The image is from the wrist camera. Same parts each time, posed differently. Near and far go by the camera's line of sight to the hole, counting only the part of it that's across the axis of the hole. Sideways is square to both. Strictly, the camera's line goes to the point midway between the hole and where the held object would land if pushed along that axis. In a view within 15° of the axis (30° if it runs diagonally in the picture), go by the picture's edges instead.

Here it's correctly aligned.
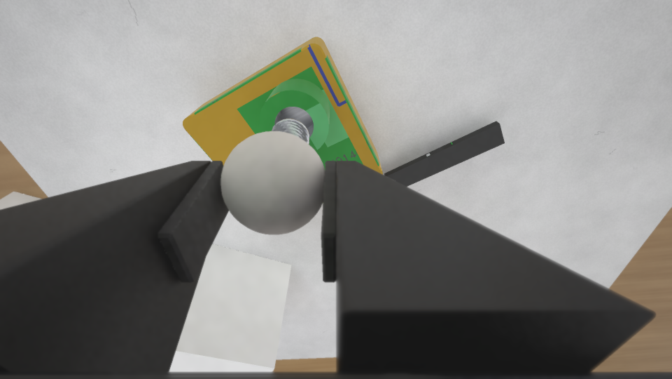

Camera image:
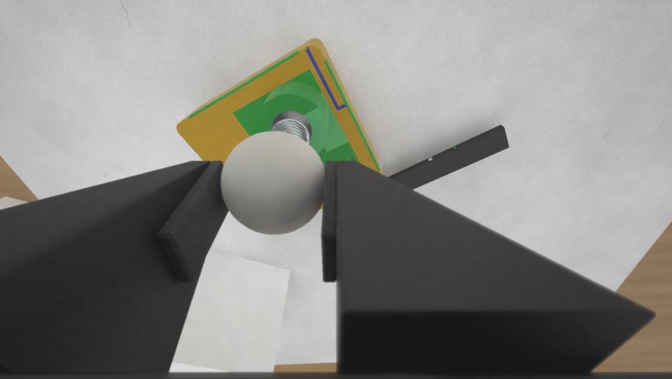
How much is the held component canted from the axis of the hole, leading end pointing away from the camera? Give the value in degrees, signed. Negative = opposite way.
0.0
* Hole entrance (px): (291, 130)
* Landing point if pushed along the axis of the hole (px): (292, 131)

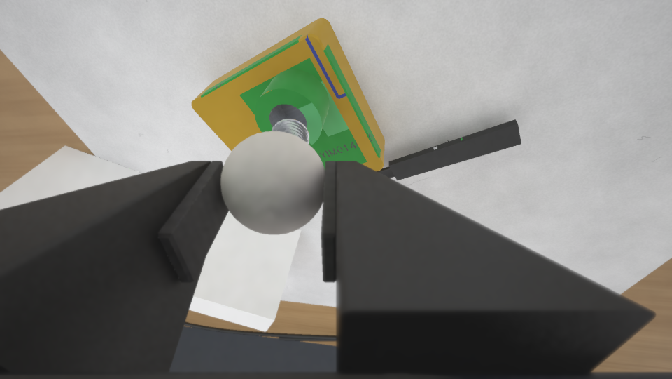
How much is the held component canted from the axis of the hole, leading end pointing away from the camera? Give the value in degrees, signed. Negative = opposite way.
+13.8
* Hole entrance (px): (288, 121)
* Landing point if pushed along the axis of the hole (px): (298, 119)

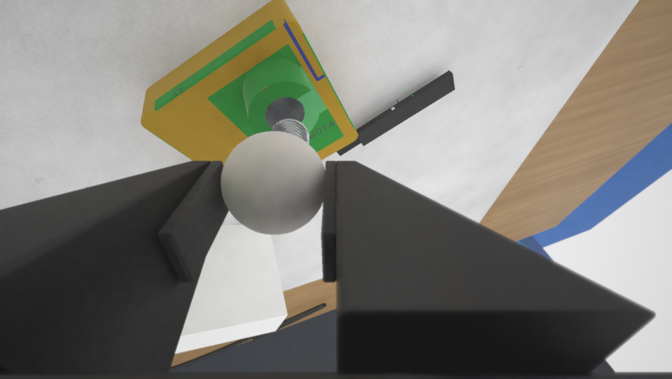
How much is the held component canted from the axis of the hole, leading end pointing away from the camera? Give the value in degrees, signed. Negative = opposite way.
+19.7
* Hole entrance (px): (285, 115)
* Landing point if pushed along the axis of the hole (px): (285, 119)

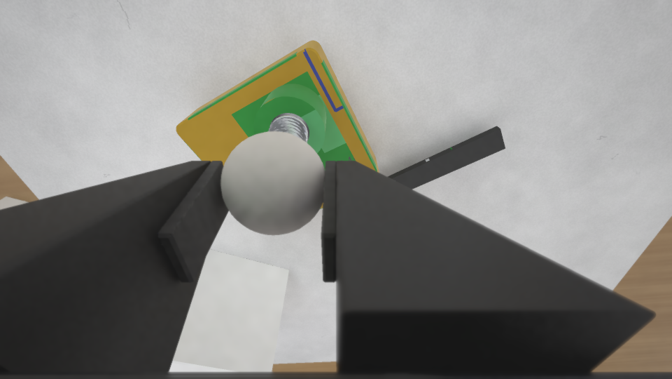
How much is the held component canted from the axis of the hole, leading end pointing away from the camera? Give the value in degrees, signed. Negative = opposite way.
-2.1
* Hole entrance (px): (289, 132)
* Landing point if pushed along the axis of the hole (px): (291, 126)

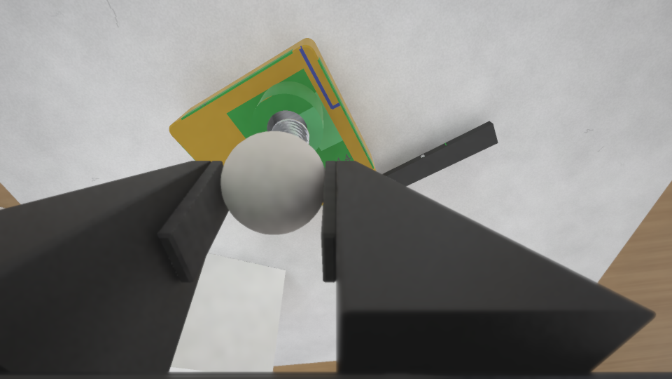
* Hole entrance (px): (287, 130)
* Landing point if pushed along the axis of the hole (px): (292, 130)

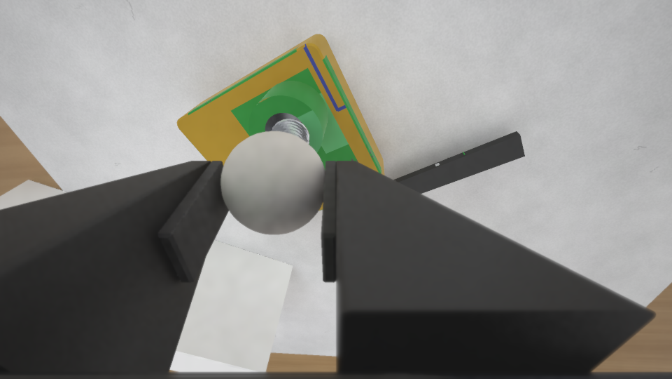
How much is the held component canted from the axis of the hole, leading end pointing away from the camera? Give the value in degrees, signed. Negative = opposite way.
+4.3
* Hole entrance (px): (285, 133)
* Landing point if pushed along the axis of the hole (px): (291, 135)

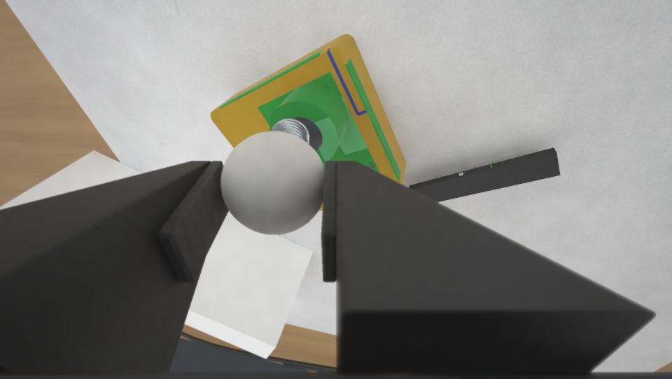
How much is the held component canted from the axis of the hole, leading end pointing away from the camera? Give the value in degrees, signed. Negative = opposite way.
+13.7
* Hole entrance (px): (303, 136)
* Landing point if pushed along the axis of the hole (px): (295, 130)
